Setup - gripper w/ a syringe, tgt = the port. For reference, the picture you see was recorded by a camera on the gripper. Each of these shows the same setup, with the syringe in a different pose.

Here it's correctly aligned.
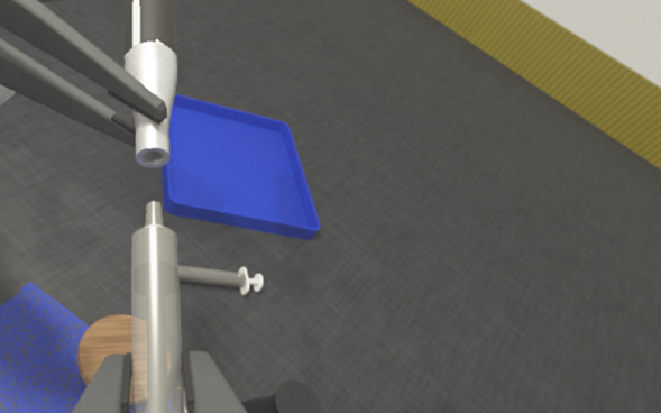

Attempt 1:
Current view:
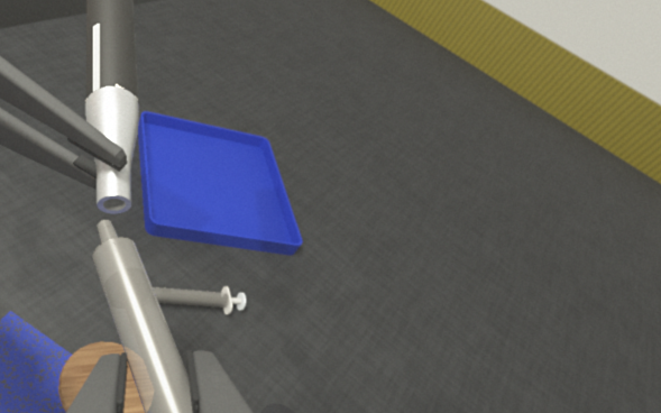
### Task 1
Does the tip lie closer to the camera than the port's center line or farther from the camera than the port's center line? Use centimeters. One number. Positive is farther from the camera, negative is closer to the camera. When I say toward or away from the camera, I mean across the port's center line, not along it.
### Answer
-0.03
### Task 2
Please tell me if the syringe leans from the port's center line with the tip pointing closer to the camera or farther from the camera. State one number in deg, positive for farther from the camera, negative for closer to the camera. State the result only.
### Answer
9
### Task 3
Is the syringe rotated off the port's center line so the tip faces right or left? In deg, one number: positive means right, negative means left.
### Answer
-15
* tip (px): (104, 224)

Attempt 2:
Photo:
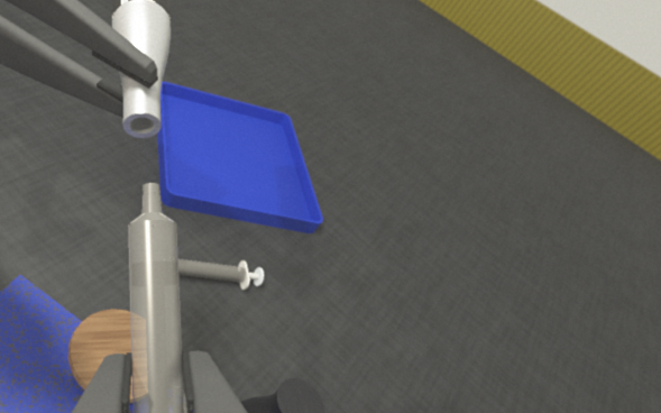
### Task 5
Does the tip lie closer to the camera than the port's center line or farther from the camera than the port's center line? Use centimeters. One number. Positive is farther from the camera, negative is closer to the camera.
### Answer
0.34
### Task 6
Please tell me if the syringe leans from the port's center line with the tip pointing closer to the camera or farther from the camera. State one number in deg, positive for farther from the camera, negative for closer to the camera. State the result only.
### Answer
-19
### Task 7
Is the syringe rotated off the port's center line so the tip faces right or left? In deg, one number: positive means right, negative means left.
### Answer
-1
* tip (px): (151, 185)

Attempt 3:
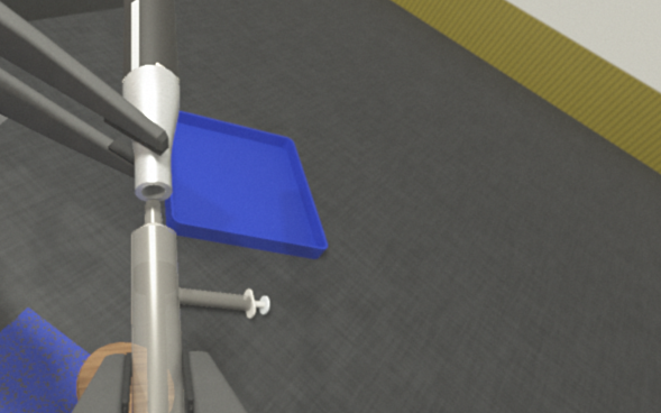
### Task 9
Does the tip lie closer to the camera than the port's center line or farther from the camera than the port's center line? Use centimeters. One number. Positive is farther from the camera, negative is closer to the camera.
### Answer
0.59
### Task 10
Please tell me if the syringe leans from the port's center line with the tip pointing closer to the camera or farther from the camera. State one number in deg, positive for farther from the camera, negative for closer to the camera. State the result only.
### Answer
-3
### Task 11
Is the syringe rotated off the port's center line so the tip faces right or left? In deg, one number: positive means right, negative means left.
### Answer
0
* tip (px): (152, 203)

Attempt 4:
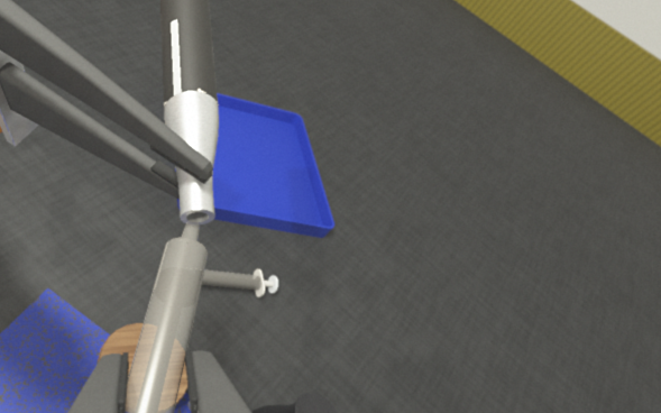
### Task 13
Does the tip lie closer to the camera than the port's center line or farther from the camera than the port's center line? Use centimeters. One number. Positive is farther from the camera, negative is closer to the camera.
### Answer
0.32
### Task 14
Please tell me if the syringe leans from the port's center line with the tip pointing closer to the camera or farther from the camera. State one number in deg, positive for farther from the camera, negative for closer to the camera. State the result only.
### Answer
16
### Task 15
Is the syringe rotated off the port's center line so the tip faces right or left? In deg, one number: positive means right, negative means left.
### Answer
13
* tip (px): (193, 224)
